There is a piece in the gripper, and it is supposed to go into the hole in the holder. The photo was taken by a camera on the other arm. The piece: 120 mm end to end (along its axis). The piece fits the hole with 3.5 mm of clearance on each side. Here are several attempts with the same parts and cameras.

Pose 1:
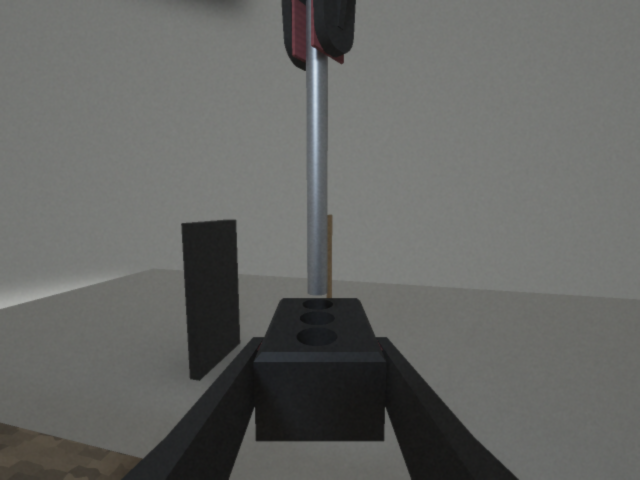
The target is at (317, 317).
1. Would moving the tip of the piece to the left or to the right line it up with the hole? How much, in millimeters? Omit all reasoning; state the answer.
0.0 mm
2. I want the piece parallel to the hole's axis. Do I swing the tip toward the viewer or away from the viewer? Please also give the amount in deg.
0°
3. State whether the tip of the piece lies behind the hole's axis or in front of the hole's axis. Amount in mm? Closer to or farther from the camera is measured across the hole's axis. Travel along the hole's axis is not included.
0.0 mm
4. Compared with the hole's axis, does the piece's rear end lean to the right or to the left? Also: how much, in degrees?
0°
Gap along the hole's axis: 11.9 mm

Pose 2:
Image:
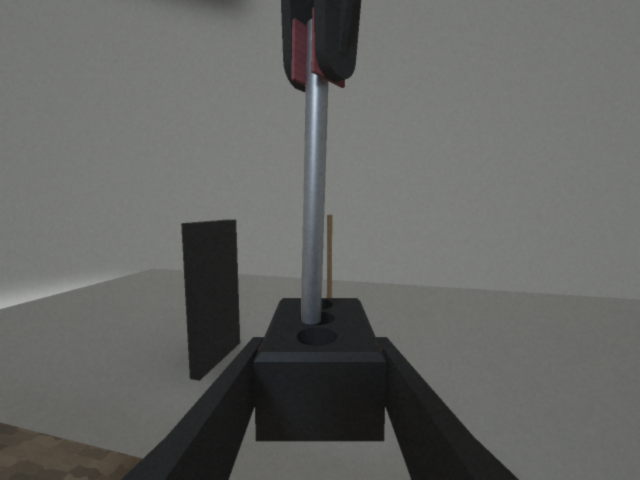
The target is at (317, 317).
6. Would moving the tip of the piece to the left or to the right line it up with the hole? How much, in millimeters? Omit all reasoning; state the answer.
2.9 mm right
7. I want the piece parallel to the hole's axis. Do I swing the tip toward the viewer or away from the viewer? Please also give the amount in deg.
2° toward
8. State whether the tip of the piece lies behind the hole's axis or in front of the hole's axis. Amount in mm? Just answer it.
3.1 mm in front
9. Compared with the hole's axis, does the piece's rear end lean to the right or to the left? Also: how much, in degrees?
2° right
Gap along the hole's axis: 0.3 mm

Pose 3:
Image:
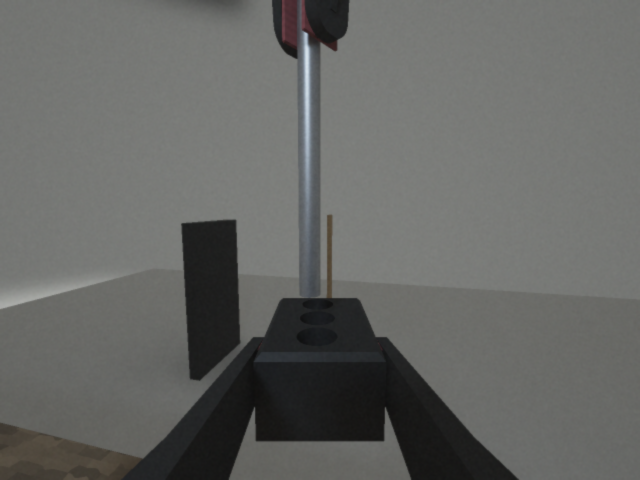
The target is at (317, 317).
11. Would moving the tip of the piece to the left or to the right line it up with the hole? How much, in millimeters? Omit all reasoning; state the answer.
3.3 mm right
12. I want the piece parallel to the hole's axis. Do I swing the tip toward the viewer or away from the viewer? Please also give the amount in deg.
0°
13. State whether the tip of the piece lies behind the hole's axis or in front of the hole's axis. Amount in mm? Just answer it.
7.3 mm in front
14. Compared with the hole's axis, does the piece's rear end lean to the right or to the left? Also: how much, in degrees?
0°
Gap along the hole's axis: 13.4 mm

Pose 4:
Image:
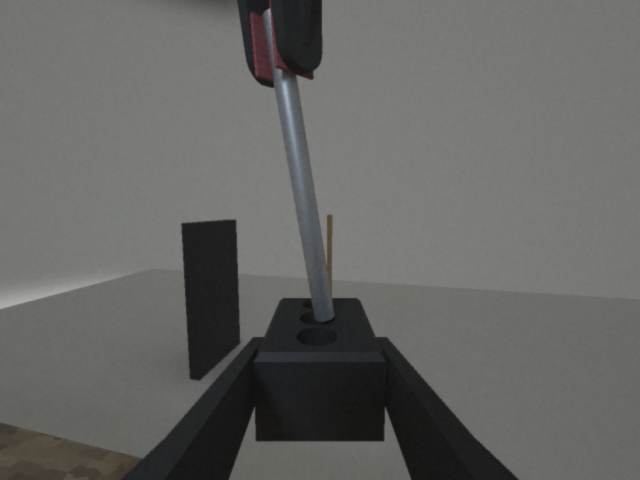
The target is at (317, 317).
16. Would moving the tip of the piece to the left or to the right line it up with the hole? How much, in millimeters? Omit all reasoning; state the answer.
3.2 mm left
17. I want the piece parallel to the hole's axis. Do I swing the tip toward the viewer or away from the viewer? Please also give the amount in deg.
4° toward
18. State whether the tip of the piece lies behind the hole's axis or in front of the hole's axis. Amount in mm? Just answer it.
3.2 mm in front
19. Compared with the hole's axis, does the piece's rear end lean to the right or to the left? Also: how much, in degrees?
9° left
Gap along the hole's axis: 1.9 mm

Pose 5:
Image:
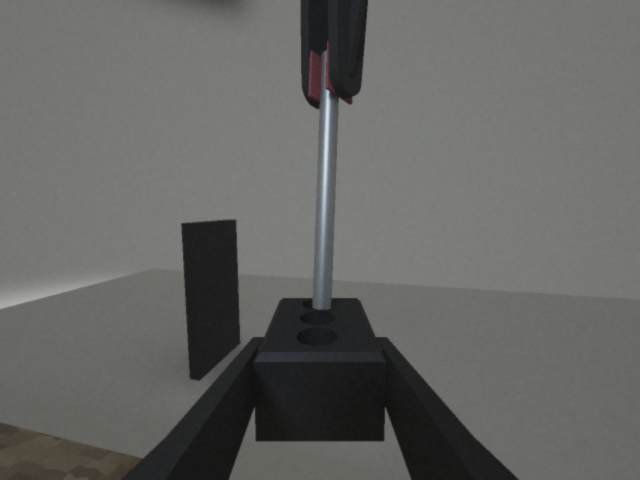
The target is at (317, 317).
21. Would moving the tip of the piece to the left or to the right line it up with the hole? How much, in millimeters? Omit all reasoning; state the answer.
2.1 mm left
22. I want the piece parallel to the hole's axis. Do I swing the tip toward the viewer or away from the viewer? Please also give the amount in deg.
7° away
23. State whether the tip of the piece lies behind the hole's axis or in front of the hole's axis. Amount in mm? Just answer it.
4.9 mm behind
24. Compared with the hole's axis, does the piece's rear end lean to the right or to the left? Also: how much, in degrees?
2° right
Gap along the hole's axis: 3.2 mm

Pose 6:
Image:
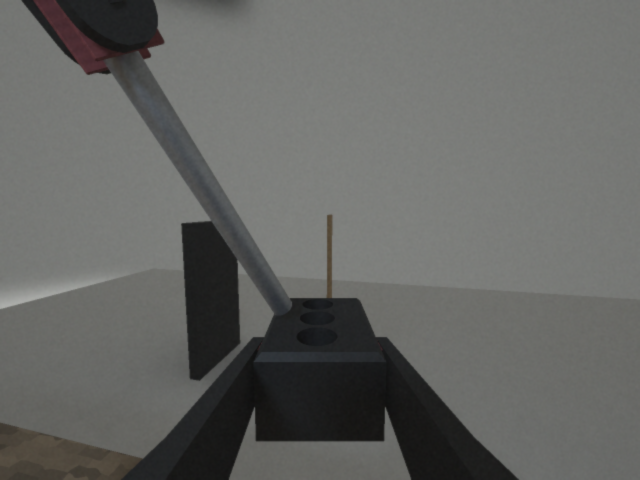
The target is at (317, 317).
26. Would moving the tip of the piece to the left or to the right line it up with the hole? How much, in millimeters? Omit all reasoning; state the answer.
15.4 mm right
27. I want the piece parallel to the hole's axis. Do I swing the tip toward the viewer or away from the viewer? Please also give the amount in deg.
24° toward
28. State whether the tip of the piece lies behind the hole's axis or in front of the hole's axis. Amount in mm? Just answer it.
3.1 mm in front
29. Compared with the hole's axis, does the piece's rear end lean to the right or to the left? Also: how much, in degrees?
23° left
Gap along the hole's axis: 6.4 mm

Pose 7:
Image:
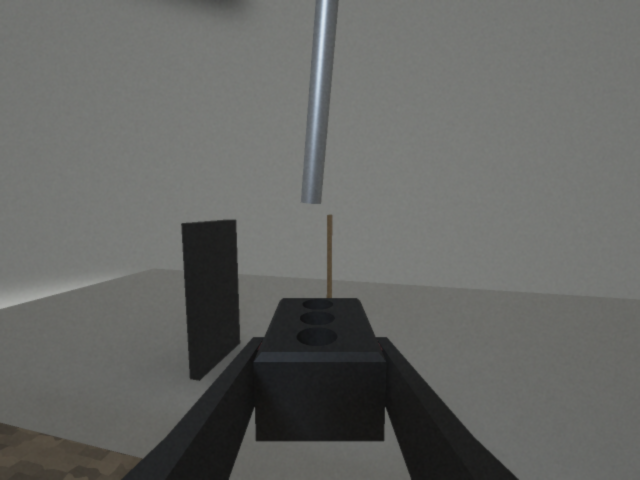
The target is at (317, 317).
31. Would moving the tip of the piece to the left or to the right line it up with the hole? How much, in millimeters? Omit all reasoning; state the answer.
2.8 mm right
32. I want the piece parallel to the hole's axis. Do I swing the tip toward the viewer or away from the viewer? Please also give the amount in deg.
4° toward
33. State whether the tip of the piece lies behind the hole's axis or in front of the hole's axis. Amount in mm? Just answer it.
1.8 mm behind
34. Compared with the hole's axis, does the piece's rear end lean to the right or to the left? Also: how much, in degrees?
5° right
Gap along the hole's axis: 52.0 mm

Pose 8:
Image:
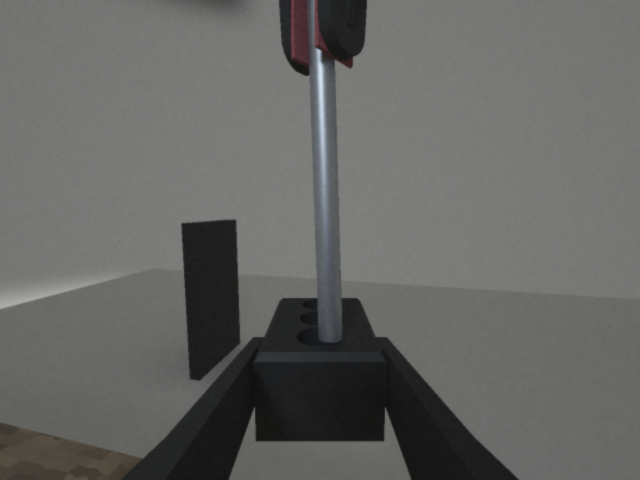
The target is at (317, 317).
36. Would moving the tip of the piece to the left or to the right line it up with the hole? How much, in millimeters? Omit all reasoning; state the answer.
5.5 mm left
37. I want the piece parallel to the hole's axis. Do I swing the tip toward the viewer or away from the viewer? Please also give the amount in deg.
2° away
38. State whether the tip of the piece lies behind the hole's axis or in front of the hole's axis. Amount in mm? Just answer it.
22.3 mm in front
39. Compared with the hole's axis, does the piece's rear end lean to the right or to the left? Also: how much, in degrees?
2° left
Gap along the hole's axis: 1.5 mm
